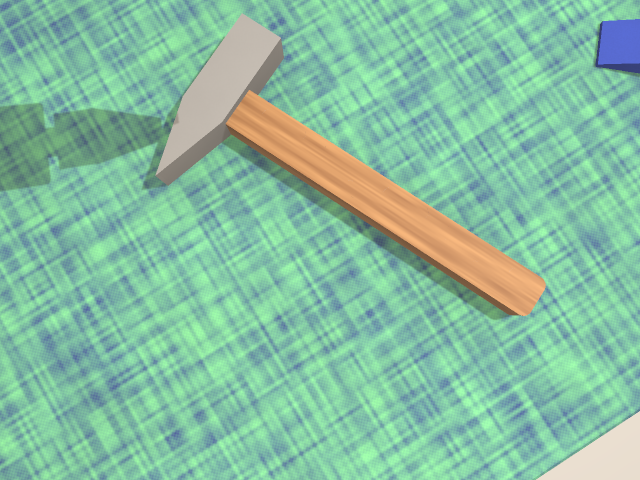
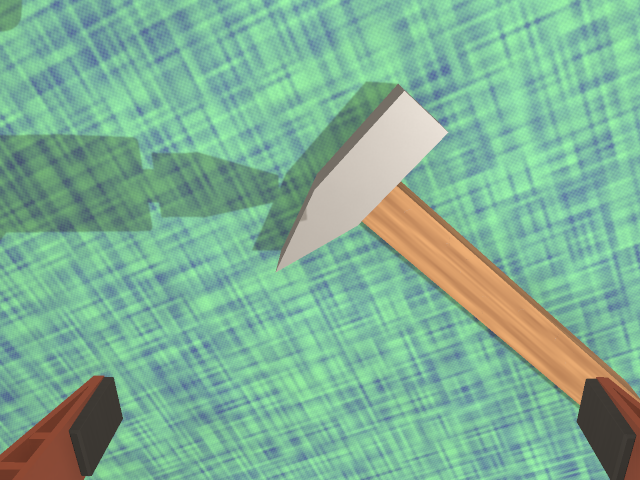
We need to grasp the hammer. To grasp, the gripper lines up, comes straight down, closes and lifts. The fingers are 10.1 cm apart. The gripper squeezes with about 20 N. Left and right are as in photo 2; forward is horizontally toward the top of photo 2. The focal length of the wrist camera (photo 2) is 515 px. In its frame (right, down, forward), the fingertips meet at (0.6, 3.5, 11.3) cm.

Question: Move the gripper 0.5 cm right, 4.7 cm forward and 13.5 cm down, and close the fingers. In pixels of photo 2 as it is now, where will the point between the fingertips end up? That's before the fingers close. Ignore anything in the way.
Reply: (358, 93)

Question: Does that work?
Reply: No
